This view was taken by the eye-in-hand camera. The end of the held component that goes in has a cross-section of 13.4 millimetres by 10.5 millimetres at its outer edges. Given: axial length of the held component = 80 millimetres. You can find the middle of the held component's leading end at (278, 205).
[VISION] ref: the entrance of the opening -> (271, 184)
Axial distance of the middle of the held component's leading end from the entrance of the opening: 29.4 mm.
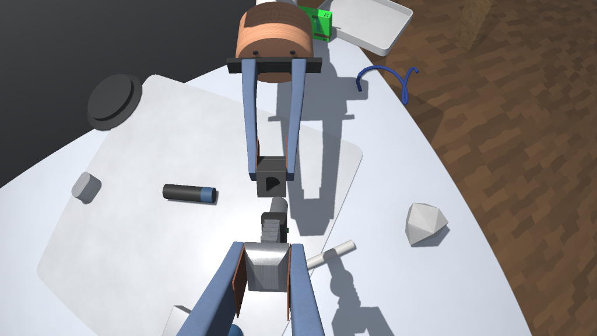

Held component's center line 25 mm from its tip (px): (275, 222)
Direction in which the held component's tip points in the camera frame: [0.01, -0.31, 0.95]
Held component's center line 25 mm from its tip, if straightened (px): (277, 226)
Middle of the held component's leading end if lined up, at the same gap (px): (269, 205)
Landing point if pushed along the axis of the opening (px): (279, 184)
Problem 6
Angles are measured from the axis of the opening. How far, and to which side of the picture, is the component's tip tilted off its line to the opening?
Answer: 3° to the right
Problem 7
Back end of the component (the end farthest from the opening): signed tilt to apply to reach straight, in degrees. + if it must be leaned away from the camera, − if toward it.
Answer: 7°
